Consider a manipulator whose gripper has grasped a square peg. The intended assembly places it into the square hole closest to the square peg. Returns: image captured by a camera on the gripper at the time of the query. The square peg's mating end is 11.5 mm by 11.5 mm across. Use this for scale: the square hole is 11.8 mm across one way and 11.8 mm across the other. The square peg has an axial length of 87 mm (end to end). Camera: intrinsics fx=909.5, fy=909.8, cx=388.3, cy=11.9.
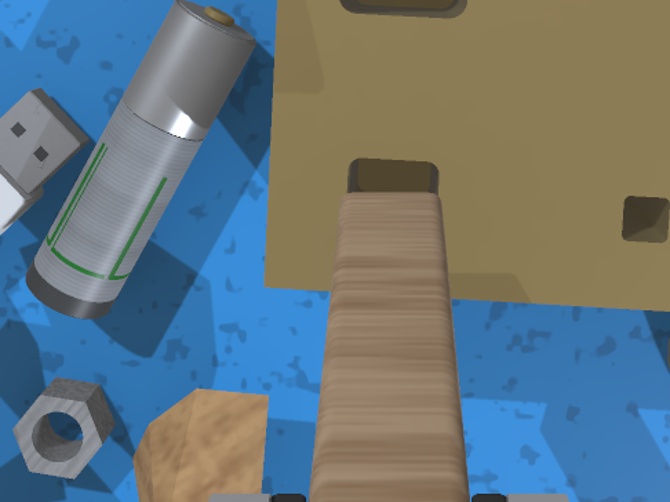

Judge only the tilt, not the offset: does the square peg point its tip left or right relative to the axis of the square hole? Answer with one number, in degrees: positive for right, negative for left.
-0.8

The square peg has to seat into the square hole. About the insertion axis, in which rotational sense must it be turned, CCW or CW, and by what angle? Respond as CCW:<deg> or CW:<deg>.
CW:2.9

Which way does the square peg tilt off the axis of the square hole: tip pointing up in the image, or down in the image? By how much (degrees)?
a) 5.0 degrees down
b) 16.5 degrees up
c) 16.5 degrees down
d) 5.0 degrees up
b

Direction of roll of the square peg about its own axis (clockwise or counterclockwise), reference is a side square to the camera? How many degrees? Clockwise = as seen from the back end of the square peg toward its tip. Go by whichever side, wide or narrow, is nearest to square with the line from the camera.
Counterclockwise, 0.3 degrees

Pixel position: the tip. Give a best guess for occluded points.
(391, 236)

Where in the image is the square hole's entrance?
(391, 204)

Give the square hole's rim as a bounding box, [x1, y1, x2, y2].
[344, 157, 440, 252]

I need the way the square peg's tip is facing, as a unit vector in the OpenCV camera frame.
[0.01, -0.33, 0.95]

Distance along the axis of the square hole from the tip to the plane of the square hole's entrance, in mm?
Hard to tell when looking along the axis: about 12 to 25 mm. A side view would settle it.

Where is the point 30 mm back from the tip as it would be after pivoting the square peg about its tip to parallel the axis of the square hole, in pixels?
(384, 344)

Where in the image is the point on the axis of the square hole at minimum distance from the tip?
(389, 236)

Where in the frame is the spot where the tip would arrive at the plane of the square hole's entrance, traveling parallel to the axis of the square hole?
(392, 204)
